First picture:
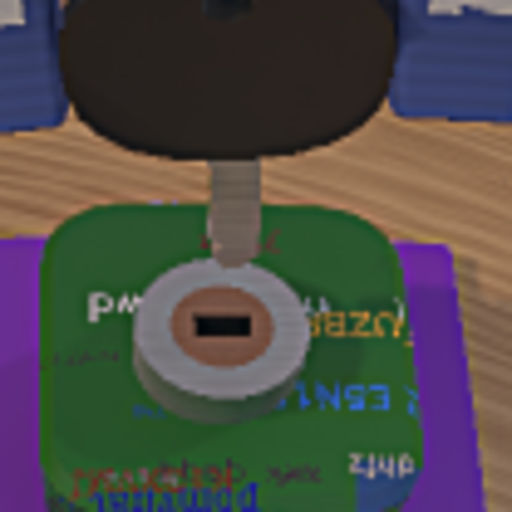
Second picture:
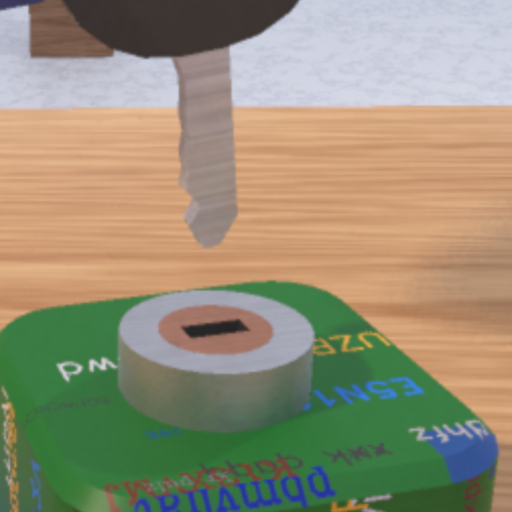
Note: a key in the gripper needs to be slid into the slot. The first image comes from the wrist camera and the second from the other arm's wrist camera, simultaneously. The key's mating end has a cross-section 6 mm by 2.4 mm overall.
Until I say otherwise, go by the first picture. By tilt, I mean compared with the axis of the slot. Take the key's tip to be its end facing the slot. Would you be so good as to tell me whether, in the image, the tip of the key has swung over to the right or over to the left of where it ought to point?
It has swung 5° over to the right.

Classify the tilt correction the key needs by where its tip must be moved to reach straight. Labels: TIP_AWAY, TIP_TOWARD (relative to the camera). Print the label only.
TIP_TOWARD

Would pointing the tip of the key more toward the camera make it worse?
No

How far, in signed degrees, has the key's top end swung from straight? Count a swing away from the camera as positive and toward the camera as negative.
-4°

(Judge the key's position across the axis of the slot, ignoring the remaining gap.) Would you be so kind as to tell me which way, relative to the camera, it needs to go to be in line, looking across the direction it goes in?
Toward the camera
